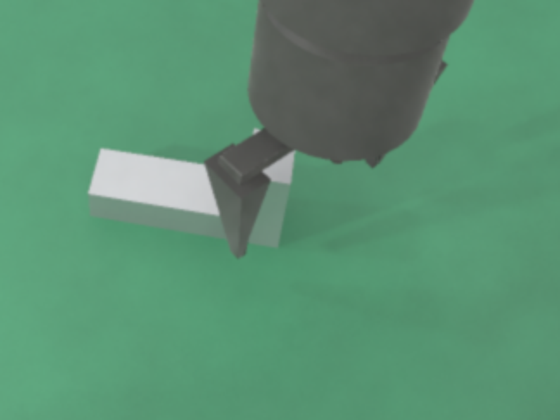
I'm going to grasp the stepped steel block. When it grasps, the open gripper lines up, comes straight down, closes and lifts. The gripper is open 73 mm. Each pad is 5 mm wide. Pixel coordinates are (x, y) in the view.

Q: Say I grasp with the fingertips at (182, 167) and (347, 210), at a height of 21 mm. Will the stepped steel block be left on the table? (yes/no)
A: no
